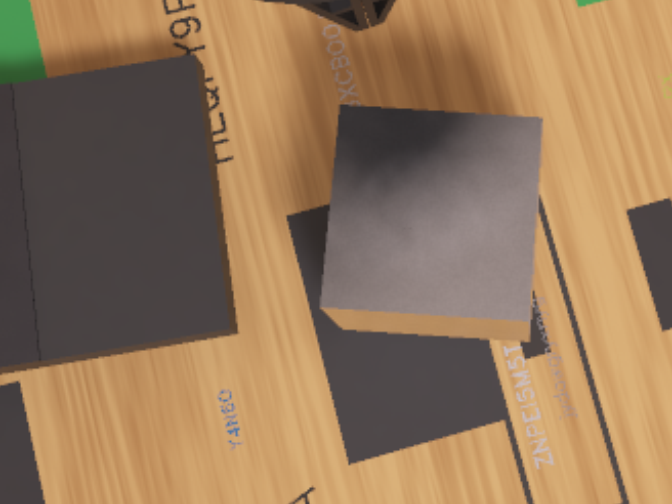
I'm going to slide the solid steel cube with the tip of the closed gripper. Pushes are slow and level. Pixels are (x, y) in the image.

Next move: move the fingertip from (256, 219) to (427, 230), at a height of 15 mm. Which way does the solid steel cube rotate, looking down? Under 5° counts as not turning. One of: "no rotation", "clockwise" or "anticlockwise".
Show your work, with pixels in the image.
In the image, it goes mostly right.
The center of mass is at (438, 228). Projected to the push's height, it's at (440, 233).
The push's line passes through the center of mass.
Pushing right, through the center of mass, slides it with almost no turn.
Answer: no rotation
